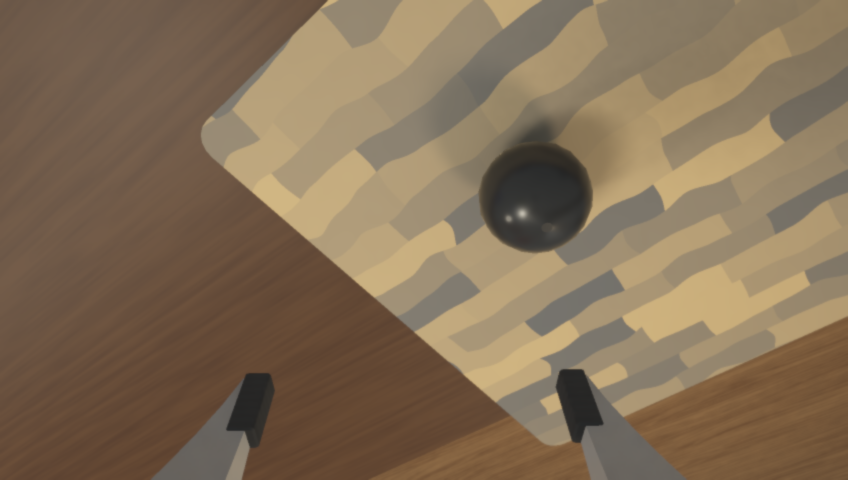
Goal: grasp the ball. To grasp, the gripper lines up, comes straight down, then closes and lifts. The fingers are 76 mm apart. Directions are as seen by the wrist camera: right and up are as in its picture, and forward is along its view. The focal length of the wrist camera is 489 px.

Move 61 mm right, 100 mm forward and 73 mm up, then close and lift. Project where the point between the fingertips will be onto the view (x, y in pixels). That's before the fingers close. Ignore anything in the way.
(547, 164)

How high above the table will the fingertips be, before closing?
35 mm

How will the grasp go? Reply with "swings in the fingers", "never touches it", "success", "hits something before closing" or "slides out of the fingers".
slides out of the fingers

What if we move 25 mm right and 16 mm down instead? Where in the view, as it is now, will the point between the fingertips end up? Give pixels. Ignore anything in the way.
(509, 438)

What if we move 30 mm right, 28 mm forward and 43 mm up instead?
(508, 222)
